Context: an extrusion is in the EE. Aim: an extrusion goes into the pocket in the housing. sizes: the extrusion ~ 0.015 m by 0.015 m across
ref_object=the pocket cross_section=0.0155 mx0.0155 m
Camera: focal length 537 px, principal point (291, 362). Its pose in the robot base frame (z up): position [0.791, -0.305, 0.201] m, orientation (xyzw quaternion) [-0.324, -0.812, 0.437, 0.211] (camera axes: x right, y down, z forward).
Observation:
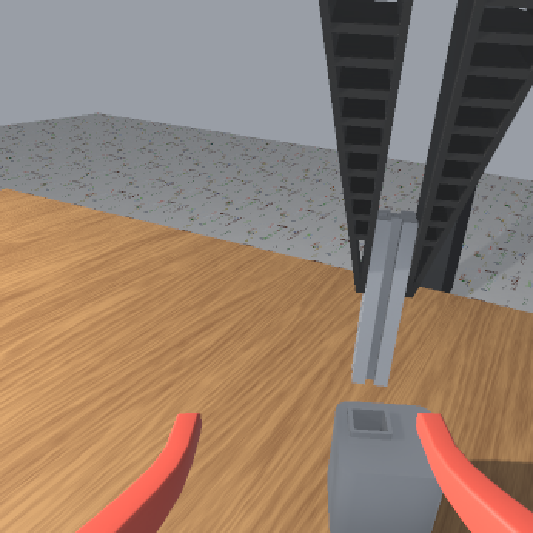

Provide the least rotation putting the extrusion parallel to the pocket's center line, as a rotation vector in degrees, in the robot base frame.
[0, 0, 0]
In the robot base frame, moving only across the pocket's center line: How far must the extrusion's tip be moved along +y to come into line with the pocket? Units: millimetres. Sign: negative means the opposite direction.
1
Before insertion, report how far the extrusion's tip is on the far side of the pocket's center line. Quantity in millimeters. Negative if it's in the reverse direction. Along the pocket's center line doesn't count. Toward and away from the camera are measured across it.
-4
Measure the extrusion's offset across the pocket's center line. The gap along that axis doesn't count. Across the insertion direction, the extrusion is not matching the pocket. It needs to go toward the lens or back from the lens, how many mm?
Back from the lens, 4 mm.
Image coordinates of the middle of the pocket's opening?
(369, 419)
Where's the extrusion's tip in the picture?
(369, 375)
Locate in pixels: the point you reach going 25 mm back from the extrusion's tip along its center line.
(377, 324)
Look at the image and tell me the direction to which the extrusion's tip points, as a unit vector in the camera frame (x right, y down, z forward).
[-0.06, 0.84, 0.53]
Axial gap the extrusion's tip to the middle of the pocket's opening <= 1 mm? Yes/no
No
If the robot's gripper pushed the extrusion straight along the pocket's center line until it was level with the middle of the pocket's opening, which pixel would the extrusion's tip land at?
(361, 423)
